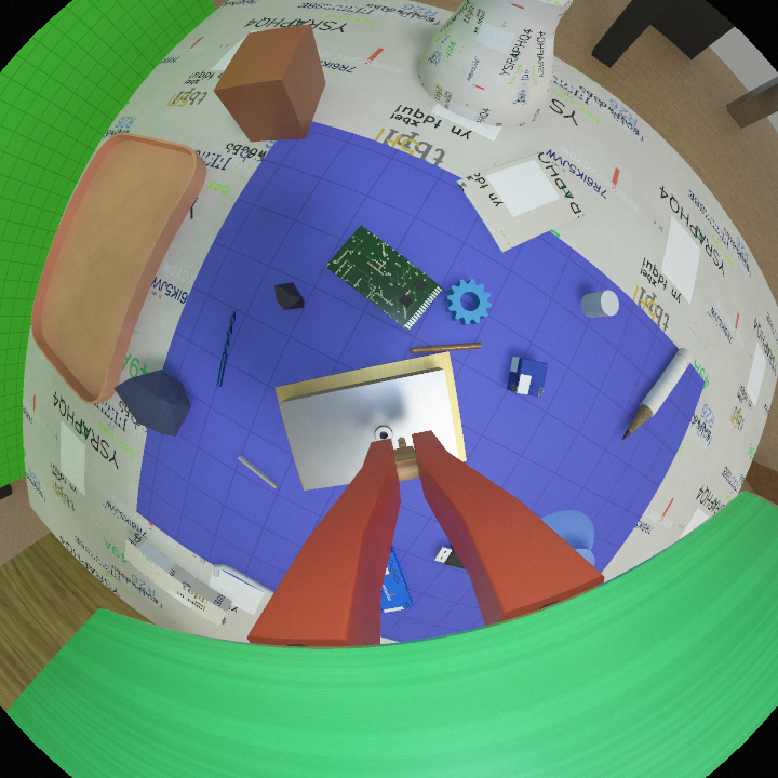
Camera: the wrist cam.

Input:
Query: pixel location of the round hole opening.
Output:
(383, 435)
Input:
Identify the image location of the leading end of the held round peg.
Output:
(401, 440)
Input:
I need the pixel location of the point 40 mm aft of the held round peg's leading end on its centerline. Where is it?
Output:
(407, 469)
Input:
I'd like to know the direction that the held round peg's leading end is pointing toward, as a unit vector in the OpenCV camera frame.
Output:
[-0.02, -0.15, 0.99]
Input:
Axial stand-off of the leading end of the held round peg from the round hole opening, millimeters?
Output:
15 mm
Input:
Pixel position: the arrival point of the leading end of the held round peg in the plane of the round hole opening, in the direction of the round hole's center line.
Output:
(400, 432)
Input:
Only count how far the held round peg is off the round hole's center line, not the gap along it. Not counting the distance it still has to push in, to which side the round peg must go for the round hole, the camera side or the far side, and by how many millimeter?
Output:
To the far side, 1 mm.
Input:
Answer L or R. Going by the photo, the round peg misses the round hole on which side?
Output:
R
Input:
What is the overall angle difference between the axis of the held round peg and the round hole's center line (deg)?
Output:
1 deg
